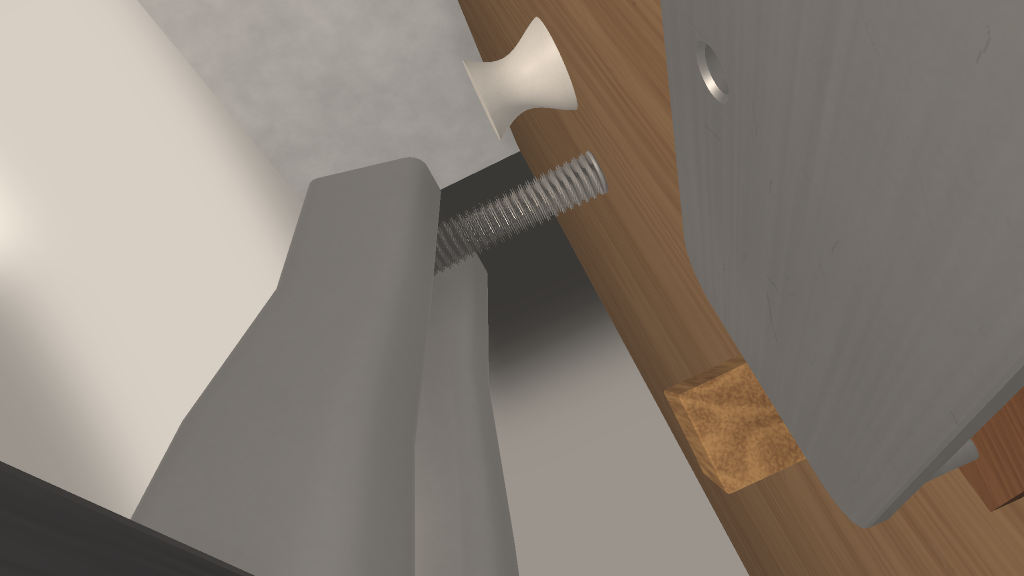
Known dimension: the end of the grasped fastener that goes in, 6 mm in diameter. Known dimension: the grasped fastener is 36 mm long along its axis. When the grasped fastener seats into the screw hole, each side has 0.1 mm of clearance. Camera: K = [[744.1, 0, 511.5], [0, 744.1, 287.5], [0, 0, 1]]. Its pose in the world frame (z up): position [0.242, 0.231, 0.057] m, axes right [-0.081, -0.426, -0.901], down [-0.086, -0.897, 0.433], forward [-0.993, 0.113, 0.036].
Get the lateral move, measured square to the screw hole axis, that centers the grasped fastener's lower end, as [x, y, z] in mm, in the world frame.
[5.5, 3.6, 0.0]
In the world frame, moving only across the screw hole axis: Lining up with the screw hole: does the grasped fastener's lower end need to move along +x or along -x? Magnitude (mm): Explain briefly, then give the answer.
Move down in the image ≈ -4.7 mm, along [-0.23, -0.97, 0.00]
Move farther from the camera ≈ -4.5 mm, along [-0.97, 0.23, 0.00]
x: -4.7 × -0.23 + -4.5 × -0.97 = 5.4 mm
Answer: +x, 5.4 mm
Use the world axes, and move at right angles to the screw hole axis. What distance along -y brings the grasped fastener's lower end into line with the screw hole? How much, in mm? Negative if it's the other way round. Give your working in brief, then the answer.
Move down in the image ≈ -4.7 mm, along [-0.23, -0.97, 0.00]
Move farther from the camera ≈ -4.5 mm, along [-0.97, 0.23, 0.00]
y: -4.7 × -0.97 + -4.5 × 0.23 = 3.5 mm
Answer: -3.5
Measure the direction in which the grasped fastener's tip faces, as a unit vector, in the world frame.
[0.00, 0.00, -1.00]
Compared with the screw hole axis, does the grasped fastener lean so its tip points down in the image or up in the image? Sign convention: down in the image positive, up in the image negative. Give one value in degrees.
0
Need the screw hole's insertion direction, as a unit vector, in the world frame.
[0.00, 0.00, -1.00]
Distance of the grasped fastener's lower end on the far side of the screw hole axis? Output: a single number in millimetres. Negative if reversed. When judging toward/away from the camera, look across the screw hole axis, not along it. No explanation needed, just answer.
4.5
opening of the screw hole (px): (711,72)
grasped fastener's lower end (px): (598,171)
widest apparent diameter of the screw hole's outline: 54 px
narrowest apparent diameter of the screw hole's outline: 17 px
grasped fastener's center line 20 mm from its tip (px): (455,240)
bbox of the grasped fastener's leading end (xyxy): [588, 149, 609, 192]
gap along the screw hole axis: 16.2 mm
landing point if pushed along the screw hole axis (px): (716,114)
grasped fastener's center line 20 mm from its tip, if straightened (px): (455,240)
